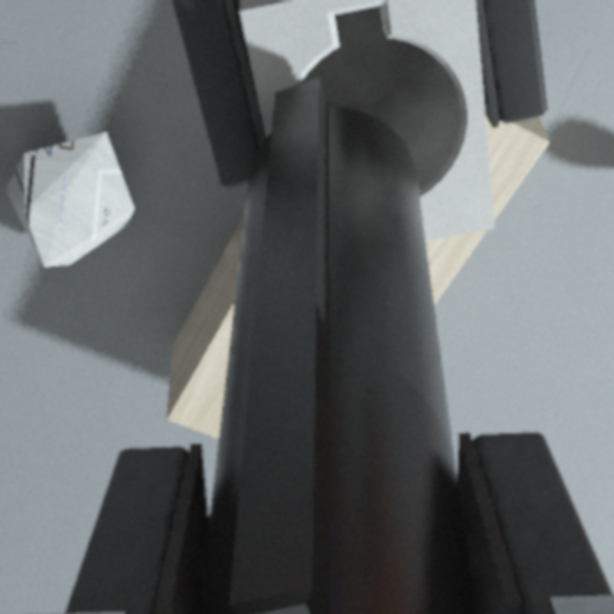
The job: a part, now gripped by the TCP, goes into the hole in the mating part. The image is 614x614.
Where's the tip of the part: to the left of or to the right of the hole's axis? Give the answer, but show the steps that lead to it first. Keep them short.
Tip at [332, 186], hole at [375, 126]
Gap along the axis ≈ 2.4 mm
Pushed straight in, it lands at [331, 181]
Its miss has a component of 51.5 px to the left
Scale that way ≈ 5.26 px/mm
Offset = 51.5 / 5.26 = 9.8 mm
Final answer: Left

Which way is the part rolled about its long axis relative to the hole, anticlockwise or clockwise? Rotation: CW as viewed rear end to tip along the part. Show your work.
Across its tip, its midline runs from [258, 209] to [408, 163]
Matched to the hole, that would run from [255, 199] to [410, 173]
So it's rolled about 8° anticlockwise
Final answer: Anticlockwise

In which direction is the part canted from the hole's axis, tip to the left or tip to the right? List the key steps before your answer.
Tip at [332, 186]
50 mm back along its center line: [333, 326]
If it were straight, that would be at [348, 324]
The difference has a component of 15.5 px to the left
At about 6.28 px/mm, that's 15.5 / 6.28 = 2.5 mm
Its rear end leans asin(2.5 / 50) = 3° that way, so its tip points to the right
Final answer: Right

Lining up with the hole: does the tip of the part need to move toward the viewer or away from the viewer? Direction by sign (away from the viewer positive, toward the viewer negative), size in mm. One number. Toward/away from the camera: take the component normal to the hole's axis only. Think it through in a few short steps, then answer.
Tip at [332, 186], hole at [375, 126]
Gap along the axis ≈ 2.4 mm
Pushed straight in, it lands at [331, 181]
Its miss has a component of 45.5 px away from the viewer
Scale that way ≈ 4.92 px/mm
Offset = 45.5 / 4.92 = 9.2 mm
Final answer: -9.2

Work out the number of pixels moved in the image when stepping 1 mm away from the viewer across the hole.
5.1

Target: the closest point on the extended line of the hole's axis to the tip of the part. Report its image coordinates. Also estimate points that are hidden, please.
[376, 131]
